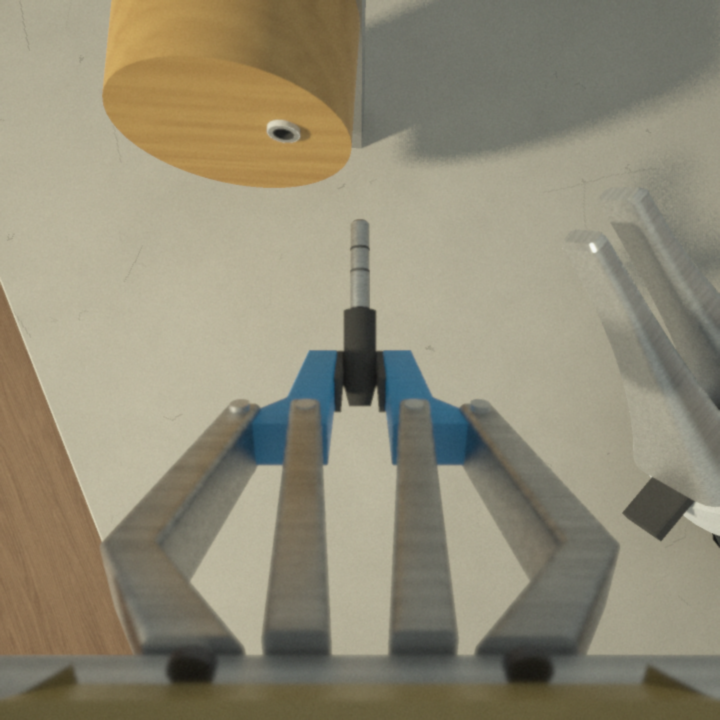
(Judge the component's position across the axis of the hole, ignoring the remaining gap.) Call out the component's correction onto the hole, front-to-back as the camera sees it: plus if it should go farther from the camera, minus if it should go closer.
-5 mm
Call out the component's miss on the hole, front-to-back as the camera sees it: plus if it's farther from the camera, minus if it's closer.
+5 mm
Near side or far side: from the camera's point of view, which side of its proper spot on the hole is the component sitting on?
Far side
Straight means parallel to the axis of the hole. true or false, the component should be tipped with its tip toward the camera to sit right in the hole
true
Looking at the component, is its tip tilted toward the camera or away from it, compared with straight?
away
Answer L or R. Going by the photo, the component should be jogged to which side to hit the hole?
L
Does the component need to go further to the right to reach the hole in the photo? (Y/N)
N
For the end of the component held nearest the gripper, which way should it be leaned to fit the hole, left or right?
left
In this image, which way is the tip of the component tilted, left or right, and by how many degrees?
Left, 3 degrees
